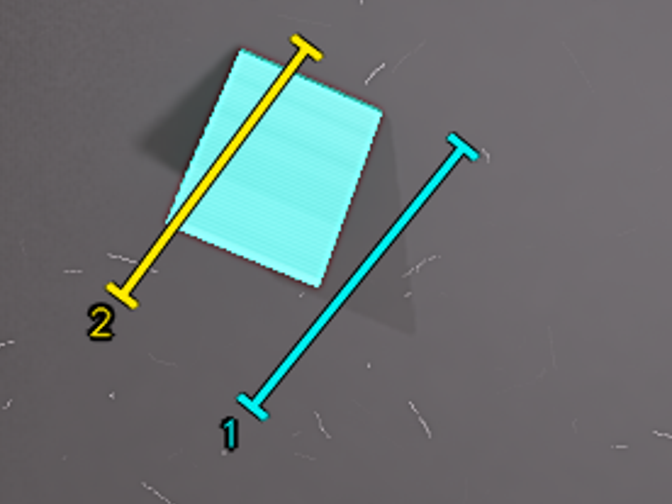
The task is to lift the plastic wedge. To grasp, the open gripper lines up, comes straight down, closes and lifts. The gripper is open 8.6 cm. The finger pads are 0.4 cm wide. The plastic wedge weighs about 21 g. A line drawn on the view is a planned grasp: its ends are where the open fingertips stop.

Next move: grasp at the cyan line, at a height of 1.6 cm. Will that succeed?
No.
